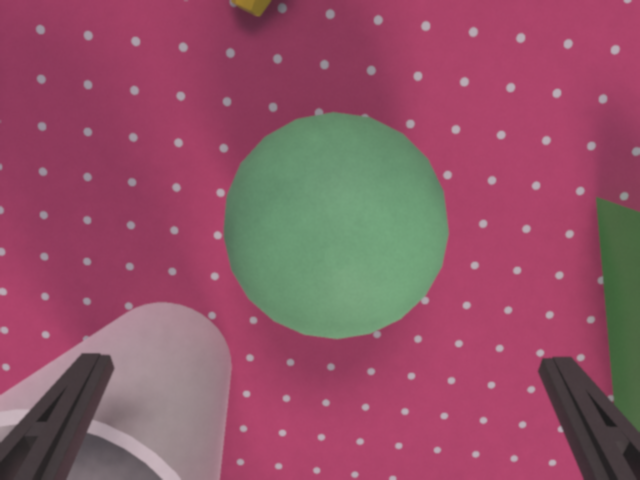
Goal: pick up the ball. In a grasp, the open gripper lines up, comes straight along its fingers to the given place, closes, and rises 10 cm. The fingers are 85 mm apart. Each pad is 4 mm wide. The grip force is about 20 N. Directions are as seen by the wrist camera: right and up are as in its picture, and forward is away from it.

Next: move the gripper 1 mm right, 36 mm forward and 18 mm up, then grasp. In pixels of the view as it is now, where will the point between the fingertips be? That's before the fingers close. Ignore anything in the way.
(325, 264)

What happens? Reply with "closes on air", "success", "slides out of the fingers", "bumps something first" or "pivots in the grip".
slides out of the fingers
